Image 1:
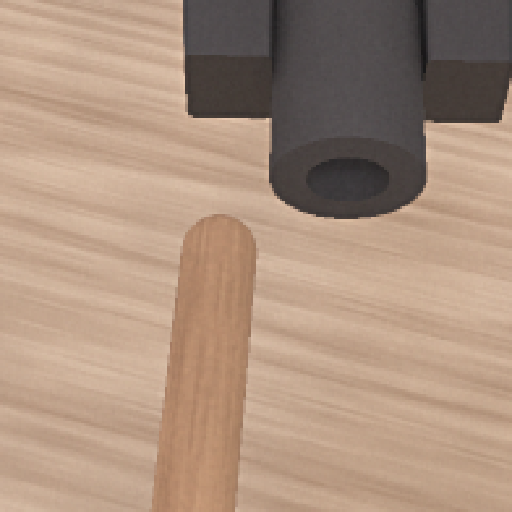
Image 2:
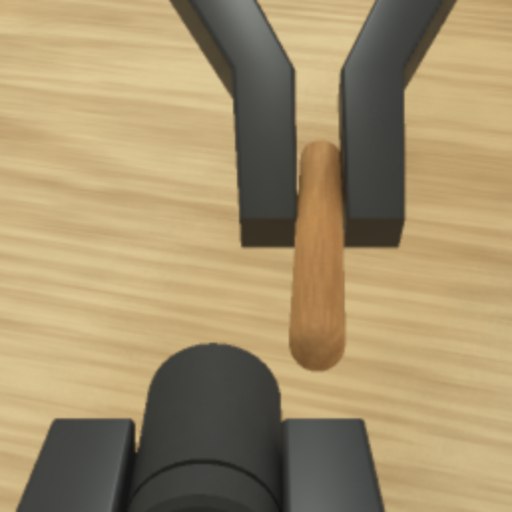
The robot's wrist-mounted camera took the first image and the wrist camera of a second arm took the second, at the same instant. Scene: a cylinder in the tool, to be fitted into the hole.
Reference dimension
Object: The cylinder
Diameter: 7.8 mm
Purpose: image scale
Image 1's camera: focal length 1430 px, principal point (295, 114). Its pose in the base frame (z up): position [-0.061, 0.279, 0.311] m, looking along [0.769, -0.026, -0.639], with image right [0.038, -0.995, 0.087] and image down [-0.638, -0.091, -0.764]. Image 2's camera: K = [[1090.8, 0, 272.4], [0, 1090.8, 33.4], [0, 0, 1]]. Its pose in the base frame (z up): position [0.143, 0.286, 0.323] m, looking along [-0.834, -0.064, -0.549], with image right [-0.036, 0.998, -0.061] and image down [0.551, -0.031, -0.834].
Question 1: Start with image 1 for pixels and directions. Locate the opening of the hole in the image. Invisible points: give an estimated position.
(348, 180)
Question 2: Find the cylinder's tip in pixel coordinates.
(222, 219)
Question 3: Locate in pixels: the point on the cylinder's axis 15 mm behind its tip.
(209, 352)
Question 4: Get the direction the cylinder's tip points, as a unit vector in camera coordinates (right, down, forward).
[0.06, -0.83, 0.56]
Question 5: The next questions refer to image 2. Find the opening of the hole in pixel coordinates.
(214, 401)
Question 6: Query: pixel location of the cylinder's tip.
(316, 358)
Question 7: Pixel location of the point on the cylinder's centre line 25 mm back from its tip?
(318, 264)
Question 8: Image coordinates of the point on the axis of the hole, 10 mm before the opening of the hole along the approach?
(218, 355)
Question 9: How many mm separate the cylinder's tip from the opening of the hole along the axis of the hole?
6.4 mm
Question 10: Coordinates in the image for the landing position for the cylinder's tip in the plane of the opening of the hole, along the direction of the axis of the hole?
(318, 387)
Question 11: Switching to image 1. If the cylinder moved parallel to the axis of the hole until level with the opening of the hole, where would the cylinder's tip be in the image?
(224, 167)
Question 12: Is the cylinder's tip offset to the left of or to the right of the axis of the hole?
left
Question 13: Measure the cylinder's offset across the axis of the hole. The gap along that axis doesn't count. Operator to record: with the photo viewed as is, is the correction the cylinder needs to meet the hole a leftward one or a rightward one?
Rightward
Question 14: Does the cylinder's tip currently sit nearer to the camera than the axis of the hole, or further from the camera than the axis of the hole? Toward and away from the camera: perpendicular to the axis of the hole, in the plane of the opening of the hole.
nearer
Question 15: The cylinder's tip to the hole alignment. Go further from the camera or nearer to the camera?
further
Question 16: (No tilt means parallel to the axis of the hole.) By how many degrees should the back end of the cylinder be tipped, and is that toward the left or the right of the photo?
3°, toward the right.
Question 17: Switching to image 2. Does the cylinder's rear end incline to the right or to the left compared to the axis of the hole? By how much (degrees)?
3° right
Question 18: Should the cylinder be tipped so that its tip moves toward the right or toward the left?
Its tip should move toward the right.
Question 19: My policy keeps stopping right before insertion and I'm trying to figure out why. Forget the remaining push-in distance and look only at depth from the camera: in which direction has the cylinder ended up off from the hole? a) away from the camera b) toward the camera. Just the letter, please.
b
